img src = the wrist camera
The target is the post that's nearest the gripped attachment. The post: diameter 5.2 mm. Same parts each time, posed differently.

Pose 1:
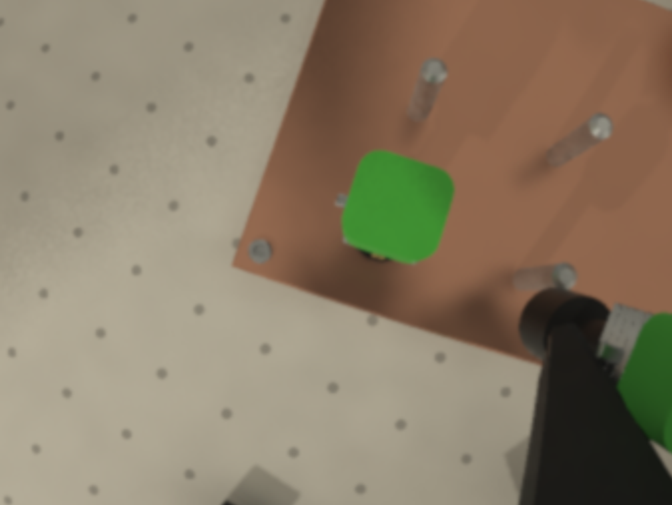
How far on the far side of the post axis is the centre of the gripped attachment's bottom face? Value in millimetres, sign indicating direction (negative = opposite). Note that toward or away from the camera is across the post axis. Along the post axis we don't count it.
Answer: -3

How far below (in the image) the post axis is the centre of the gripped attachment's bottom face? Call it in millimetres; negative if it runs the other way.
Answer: 9

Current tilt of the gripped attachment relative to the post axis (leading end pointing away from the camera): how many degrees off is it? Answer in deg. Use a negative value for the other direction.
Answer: -5
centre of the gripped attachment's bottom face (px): (552, 323)
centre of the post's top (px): (566, 276)

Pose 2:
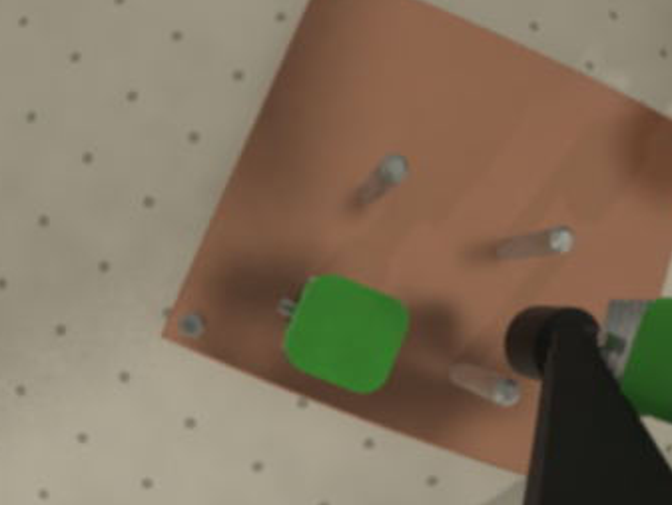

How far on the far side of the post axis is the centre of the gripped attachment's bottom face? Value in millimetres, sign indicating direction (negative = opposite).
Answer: 1

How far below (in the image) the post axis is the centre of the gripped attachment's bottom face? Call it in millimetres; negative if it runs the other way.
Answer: -10

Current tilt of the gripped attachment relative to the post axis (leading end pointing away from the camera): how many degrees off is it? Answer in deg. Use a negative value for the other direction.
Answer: -2
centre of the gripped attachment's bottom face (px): (536, 342)
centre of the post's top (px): (509, 393)

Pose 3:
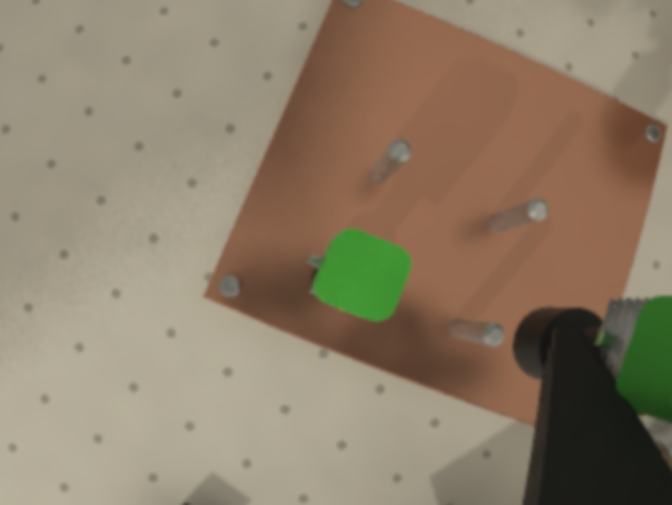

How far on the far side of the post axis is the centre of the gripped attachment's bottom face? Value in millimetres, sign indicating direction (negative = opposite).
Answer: 0

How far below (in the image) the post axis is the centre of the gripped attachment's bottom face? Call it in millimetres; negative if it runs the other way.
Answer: 0

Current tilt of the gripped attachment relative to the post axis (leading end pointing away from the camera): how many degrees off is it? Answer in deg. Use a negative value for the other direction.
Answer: 0
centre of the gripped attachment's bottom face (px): (545, 343)
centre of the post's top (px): (495, 334)

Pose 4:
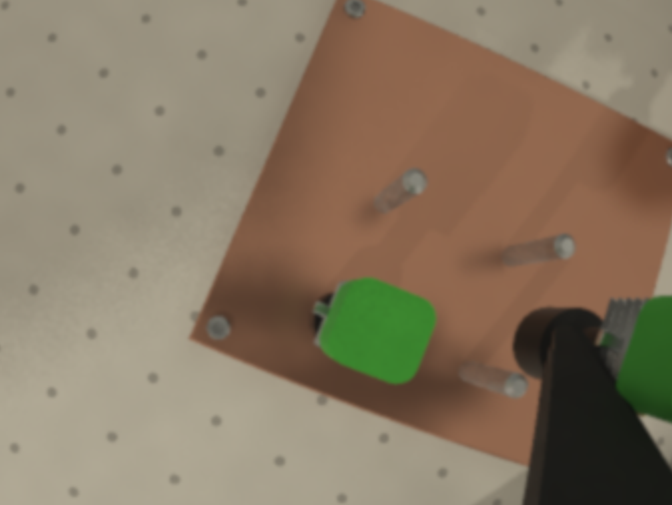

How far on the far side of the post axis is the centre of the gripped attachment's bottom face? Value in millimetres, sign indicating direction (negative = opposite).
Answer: -3

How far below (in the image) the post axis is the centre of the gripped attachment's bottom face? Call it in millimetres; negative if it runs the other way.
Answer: -9

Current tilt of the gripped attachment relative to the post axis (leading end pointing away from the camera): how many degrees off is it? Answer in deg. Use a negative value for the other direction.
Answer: 2
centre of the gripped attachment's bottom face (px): (545, 343)
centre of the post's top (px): (518, 386)
